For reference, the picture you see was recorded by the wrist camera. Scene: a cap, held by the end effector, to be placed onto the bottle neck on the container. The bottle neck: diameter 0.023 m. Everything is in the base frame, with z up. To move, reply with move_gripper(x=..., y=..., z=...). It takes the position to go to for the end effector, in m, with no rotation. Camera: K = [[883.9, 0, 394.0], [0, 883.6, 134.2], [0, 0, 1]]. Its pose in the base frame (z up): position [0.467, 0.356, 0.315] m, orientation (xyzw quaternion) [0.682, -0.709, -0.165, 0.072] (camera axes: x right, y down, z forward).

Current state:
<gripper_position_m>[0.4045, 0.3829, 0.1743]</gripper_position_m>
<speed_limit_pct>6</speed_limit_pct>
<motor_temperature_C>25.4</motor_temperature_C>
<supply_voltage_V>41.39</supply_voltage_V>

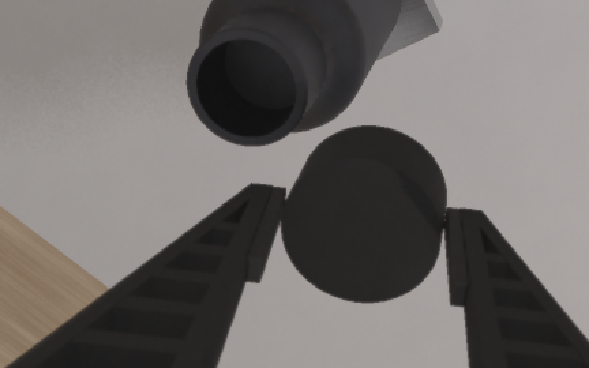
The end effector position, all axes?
[0.4045, 0.3829, 0.1743]
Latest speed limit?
6%
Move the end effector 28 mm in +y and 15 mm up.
move_gripper(x=0.4045, y=0.4109, z=0.1893)
